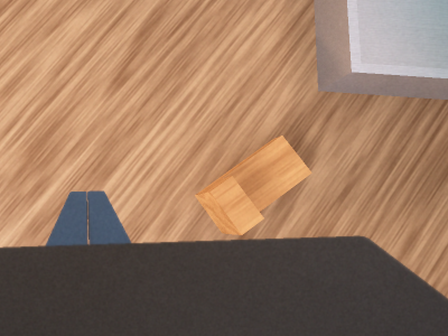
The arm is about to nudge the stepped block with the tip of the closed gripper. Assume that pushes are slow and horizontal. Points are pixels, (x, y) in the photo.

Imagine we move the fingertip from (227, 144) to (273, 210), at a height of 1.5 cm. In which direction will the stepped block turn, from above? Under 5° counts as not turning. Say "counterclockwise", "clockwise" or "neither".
clockwise
